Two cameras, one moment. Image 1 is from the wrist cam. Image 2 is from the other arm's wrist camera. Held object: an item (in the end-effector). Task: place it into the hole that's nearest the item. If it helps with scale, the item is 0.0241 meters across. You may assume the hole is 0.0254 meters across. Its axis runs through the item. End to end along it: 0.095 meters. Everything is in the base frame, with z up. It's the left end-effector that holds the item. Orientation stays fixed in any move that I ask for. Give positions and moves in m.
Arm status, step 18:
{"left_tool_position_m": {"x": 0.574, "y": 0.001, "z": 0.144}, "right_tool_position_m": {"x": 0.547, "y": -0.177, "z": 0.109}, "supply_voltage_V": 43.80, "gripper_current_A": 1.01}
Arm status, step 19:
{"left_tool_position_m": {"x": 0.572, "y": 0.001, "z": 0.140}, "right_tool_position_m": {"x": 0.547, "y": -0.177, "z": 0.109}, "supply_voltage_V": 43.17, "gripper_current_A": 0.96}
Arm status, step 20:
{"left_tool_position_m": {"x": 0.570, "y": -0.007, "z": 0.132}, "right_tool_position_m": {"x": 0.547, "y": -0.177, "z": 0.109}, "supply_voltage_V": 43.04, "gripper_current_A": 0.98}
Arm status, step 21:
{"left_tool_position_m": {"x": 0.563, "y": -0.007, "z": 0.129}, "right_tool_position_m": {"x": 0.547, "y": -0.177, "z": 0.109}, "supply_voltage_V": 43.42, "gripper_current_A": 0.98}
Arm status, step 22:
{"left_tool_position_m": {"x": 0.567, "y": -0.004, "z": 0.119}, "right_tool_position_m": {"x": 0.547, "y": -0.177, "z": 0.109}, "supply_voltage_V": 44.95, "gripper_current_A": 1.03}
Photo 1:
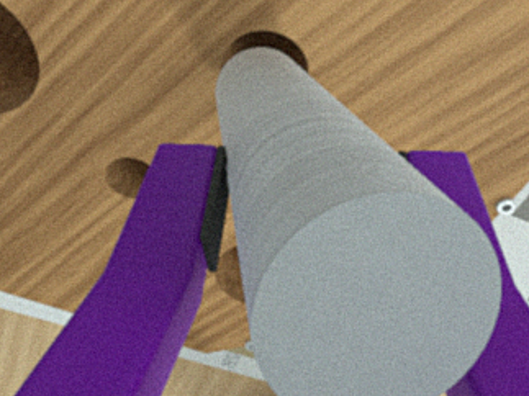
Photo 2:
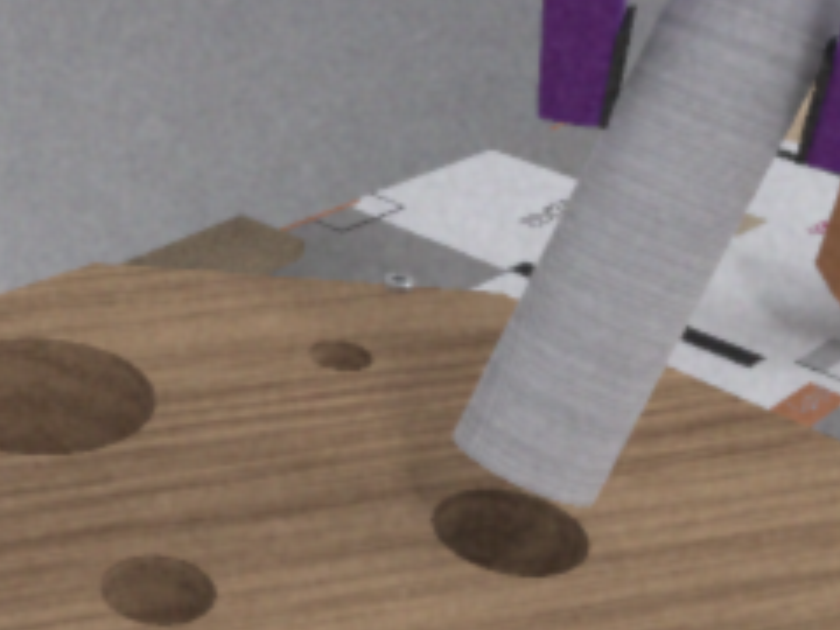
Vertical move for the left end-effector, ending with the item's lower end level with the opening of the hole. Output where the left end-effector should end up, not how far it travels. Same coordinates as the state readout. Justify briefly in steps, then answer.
Now at {"x": 0.567, "y": -0.004, "z": 0.119}
Move by {"x": 0.000, "y": 0.000, "z": -0.012}
x: 0.567 + 0.000 = 0.567
y: -0.004 + 0.000 = -0.004
z: 0.119 - 0.012 = 0.107
Answer: {"x": 0.567, "y": -0.004, "z": 0.107}
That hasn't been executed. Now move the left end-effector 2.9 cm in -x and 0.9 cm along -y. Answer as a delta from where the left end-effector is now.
{"x": -0.029, "y": -0.009, "z": 0.000}
